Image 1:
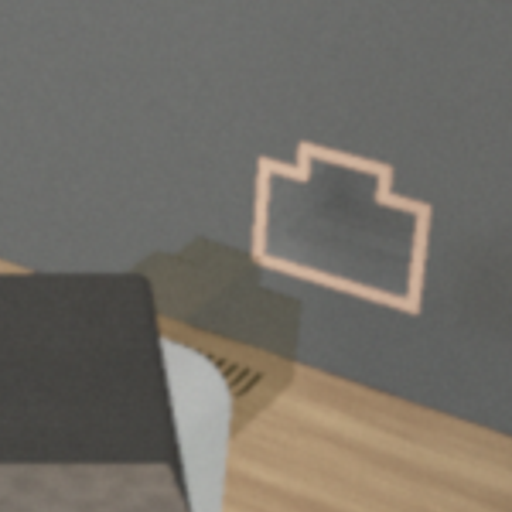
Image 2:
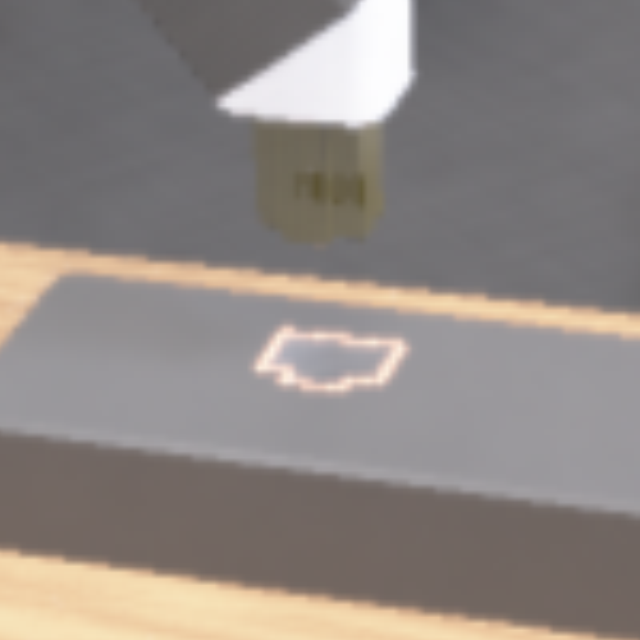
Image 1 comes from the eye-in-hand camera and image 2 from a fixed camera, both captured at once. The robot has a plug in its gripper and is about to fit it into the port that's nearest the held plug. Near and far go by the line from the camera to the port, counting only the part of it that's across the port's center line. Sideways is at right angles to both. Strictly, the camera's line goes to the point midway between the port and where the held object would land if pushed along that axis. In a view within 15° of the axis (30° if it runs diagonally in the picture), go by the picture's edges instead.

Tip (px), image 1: [225, 314]
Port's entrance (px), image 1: [338, 234]
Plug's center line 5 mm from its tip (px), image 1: [188, 344]
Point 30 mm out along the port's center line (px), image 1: [123, 410]
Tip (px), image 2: [321, 221]
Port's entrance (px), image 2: [331, 357]
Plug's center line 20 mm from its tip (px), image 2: [311, 49]
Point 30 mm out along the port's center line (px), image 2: [318, 105]
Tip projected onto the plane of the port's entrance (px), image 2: [328, 361]
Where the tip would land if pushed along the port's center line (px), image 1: [339, 222]
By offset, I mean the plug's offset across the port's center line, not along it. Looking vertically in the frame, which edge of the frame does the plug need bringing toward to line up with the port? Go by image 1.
The bottom edge
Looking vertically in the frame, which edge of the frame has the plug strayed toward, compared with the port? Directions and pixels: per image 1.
The top edge
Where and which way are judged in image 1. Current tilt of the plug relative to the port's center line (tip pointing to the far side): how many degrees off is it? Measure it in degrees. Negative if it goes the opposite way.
0
